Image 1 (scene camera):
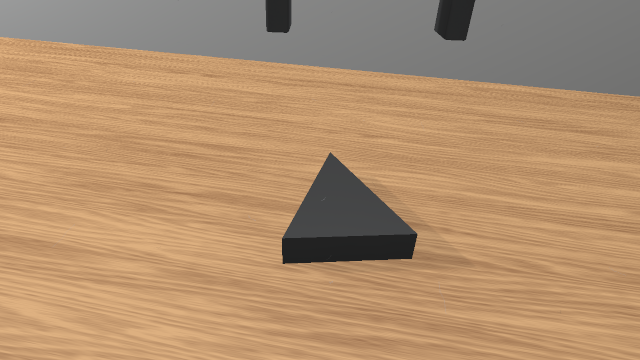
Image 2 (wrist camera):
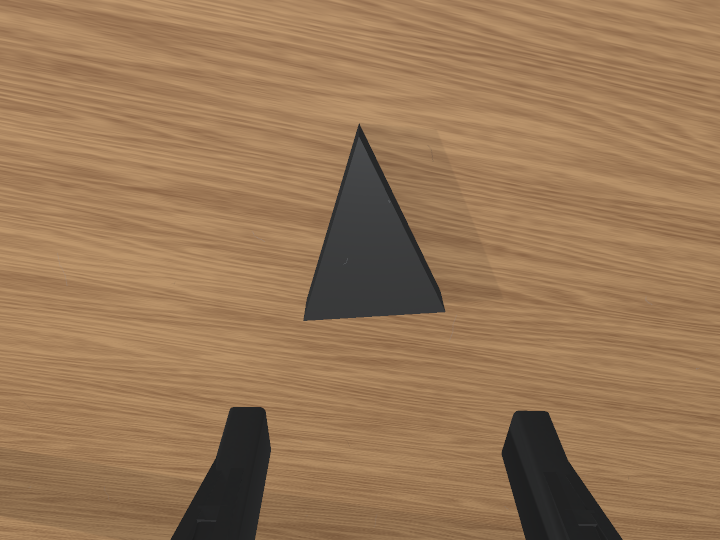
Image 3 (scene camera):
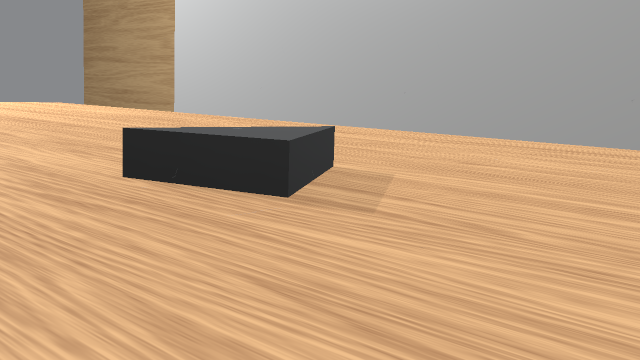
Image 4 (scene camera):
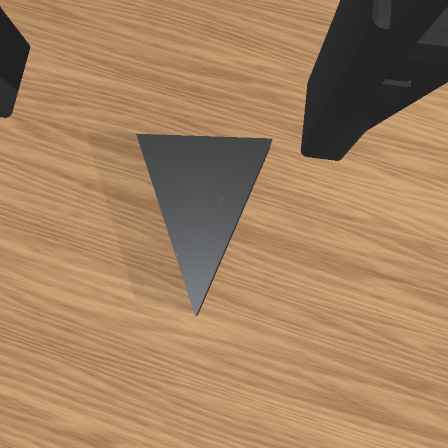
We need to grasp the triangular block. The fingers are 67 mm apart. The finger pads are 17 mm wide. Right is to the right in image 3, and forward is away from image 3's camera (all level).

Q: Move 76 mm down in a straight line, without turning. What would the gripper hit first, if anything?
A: Nothing
